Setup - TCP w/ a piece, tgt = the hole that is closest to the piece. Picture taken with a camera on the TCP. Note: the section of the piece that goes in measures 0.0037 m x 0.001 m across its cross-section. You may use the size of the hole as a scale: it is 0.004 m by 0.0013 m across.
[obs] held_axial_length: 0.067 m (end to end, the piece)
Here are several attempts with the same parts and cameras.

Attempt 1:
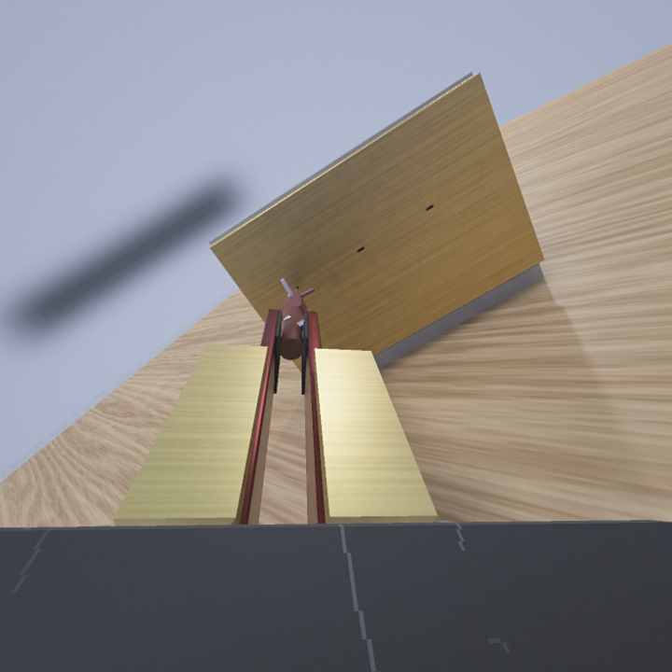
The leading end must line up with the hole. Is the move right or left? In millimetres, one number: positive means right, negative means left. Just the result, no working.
1

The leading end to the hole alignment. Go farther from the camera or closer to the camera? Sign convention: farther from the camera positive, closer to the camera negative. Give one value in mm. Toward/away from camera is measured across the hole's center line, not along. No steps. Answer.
1

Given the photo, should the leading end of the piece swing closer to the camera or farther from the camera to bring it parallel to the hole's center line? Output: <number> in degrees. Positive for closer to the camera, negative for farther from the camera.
0

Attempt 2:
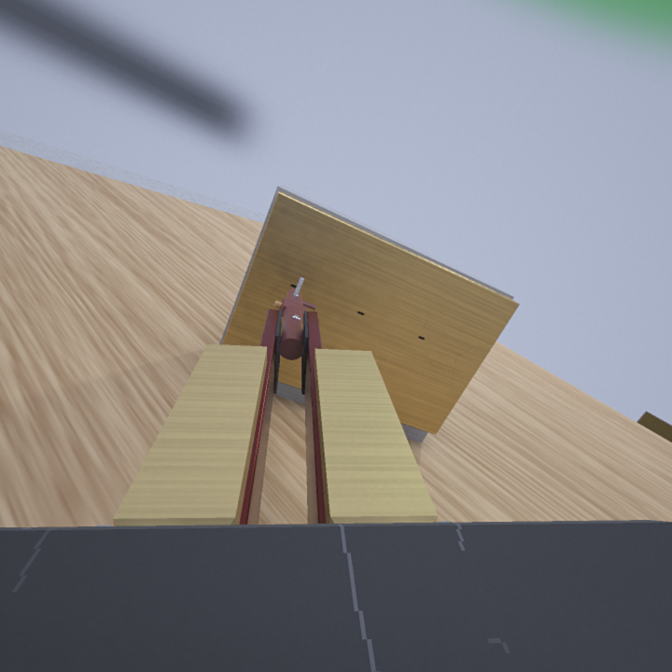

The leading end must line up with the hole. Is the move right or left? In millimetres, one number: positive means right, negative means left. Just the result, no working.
0

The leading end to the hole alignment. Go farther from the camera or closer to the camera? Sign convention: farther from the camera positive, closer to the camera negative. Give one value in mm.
0

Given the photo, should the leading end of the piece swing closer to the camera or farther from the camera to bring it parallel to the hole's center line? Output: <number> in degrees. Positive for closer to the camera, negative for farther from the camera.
0

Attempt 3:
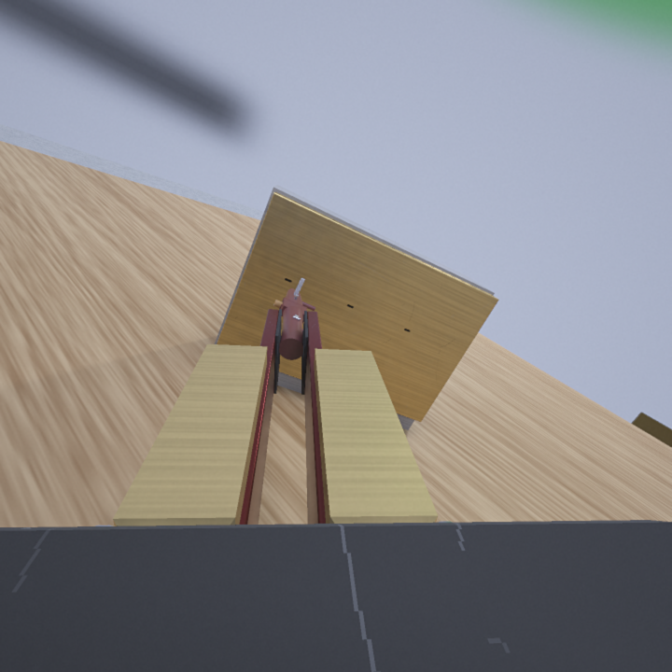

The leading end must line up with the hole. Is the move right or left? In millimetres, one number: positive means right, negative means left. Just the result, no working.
-3

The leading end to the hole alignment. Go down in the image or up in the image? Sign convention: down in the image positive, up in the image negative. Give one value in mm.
1

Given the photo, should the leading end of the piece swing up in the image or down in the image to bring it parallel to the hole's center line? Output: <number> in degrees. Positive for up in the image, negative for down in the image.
0

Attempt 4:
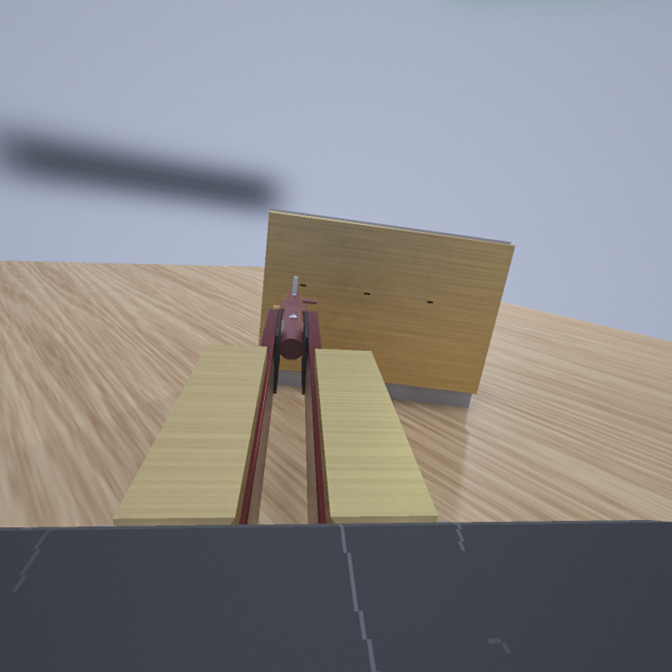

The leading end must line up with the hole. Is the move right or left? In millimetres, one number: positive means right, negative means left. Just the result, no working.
1

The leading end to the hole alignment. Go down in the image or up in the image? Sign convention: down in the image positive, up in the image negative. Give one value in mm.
3

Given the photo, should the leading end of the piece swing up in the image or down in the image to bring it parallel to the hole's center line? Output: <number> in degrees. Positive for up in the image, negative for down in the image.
-7

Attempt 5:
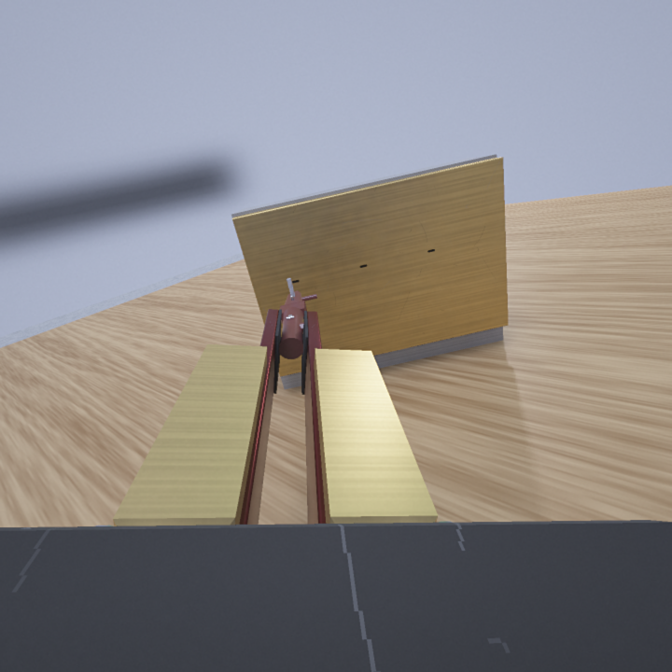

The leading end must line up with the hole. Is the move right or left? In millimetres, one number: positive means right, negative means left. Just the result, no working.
0

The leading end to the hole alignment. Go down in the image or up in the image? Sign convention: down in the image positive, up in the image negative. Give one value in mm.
0

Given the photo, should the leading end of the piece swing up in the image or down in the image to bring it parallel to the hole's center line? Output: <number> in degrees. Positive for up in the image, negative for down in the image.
0

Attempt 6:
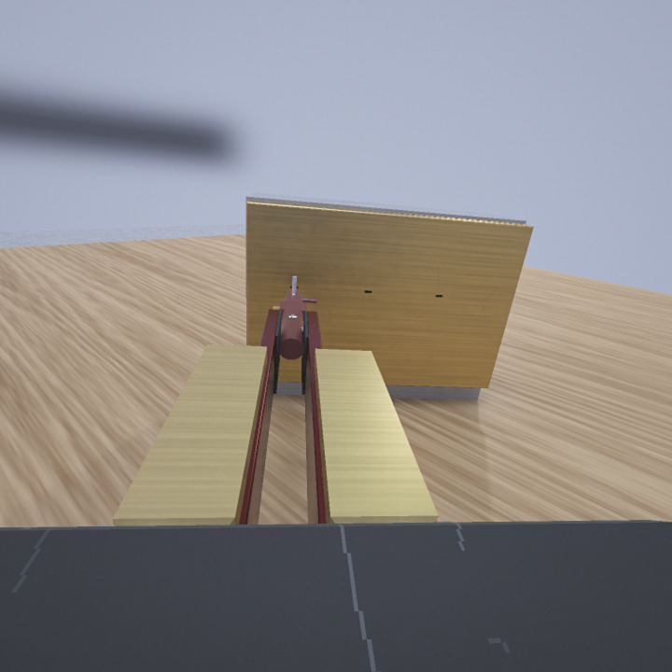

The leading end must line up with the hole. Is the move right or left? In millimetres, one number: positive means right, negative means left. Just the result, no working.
0

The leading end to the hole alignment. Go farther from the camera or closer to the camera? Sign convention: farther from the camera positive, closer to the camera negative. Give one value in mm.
0

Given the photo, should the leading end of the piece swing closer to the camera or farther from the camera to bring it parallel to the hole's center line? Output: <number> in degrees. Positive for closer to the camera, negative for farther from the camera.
0
